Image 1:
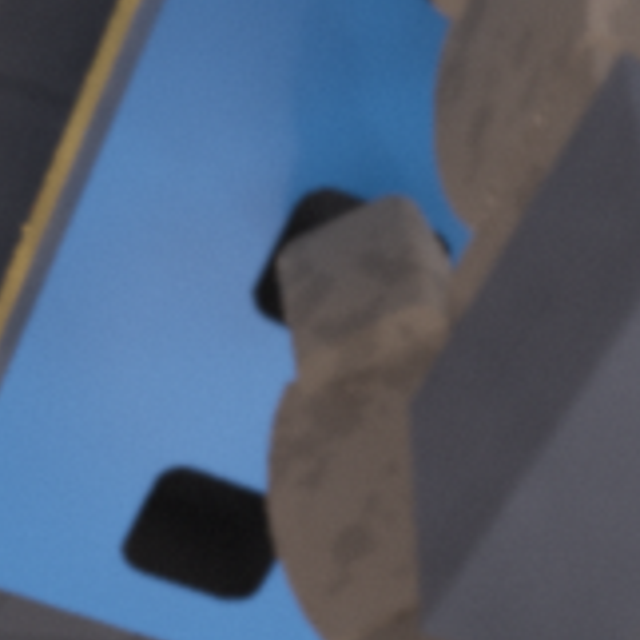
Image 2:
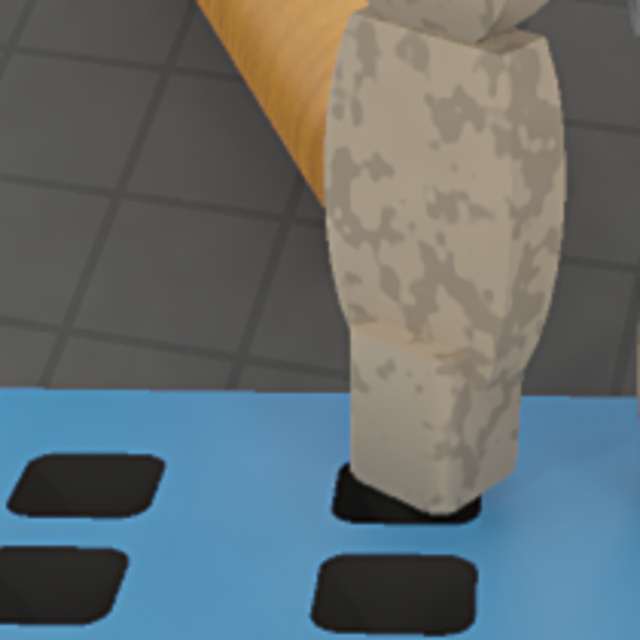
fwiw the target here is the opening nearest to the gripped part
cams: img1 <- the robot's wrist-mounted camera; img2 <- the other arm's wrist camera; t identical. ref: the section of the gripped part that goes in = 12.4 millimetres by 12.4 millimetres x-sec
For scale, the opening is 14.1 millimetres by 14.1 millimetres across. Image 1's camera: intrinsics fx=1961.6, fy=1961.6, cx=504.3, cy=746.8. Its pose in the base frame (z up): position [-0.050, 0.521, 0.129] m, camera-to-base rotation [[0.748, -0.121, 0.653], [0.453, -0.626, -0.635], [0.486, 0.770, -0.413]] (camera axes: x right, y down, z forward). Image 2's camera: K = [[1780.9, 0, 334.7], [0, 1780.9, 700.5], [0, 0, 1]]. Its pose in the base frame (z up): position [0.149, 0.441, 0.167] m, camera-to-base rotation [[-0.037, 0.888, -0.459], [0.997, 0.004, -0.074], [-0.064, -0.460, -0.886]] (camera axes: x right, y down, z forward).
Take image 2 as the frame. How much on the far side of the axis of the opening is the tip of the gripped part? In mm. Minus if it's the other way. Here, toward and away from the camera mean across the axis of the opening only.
-1

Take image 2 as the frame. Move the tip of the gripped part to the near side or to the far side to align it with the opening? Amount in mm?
1 mm to the far side

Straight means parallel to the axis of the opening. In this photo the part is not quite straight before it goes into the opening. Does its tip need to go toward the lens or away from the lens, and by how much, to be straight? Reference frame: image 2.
Toward the lens, 6°

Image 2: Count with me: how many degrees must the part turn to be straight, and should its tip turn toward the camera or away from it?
6 degrees, toward the camera.

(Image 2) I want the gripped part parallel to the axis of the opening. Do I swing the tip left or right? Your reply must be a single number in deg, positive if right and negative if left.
1

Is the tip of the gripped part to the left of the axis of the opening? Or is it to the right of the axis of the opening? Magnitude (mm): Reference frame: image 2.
2 mm right

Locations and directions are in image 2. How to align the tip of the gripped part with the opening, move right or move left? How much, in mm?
2 mm left

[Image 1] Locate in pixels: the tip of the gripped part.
[371, 273]

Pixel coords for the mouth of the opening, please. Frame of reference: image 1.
[351, 276]

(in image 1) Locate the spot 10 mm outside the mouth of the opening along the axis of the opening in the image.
[352, 346]

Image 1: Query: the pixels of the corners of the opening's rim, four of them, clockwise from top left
[308, 175], [465, 242], [390, 370], [239, 310]

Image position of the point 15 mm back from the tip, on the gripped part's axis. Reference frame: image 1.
[394, 384]

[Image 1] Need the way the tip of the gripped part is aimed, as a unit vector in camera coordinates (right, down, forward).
[-0.16, -0.73, 0.66]

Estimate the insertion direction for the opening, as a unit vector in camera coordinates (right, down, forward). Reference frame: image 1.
[-0.07, -0.72, 0.69]

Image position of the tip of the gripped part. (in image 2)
[433, 470]

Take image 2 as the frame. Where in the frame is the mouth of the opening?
[407, 490]

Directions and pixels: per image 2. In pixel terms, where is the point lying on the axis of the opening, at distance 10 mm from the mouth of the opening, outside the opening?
[407, 393]

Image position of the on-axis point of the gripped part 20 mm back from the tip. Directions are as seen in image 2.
[439, 275]

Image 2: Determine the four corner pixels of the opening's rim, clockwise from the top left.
[340, 457], [483, 459], [480, 526], [327, 523]

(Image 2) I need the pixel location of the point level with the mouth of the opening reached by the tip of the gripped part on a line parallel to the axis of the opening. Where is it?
[433, 494]

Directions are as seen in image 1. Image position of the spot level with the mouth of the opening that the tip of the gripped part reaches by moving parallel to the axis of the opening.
[370, 256]
